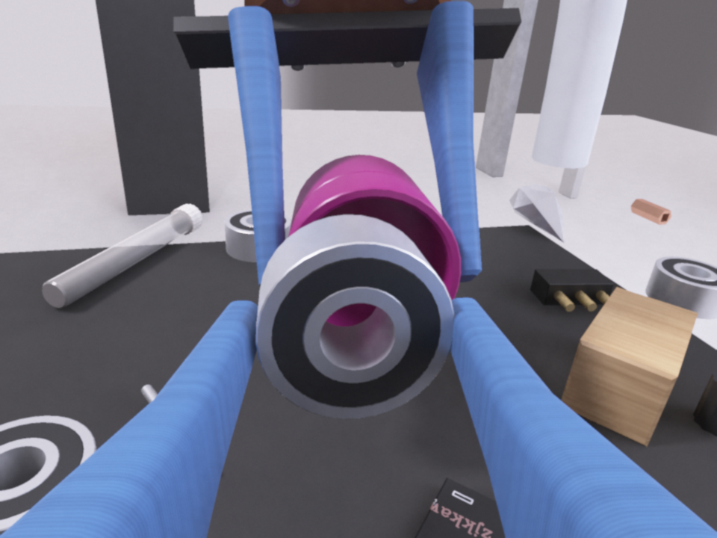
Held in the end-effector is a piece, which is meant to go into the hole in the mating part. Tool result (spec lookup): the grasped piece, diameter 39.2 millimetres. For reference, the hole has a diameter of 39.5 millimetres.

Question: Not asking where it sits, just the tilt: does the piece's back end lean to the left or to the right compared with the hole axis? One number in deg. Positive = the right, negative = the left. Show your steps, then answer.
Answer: Leading end at (346, 297)
10 mm back along its center line: (352, 317)
If it were straight, that would be at (349, 318)
The difference has a component of 3.4 px to the right
At about 4.76 px/mm, that's 3.4 / 4.76 = 0.7 mm
Its back end leans asin(0.7 / 10) = 4° that way, so its leading end points to the left
Final answer: 4
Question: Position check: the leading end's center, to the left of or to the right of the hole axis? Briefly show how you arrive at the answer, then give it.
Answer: Leading end at (346, 297), hole at (372, 276)
Gap along the axis ≈ 12.5 mm
Pushed straight in, it lands at (344, 276)
Its miss has a component of 28.1 px to the left
Scale that way ≈ 3.97 px/mm
Offset = 28.1 / 3.97 = 7.1 mm
Final answer: left
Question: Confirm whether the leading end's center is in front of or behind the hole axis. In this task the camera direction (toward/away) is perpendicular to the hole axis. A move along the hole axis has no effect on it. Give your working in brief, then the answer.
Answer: Leading end at (346, 297), hole at (372, 276)
Gap along the axis ≈ 12.5 mm
Pushed straight in, it lands at (344, 276)
Its miss has a component of 4.4 px toward the viewer
Scale that way ≈ 3.66 px/mm
Offset = 4.4 / 3.66 = 1.2 mm
Final answer: in front
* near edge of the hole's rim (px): (360, 200)
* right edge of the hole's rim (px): (449, 262)
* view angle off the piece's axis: 26°
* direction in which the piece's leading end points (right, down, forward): [-0.14, -0.37, 0.92]
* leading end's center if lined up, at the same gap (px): (378, 297)
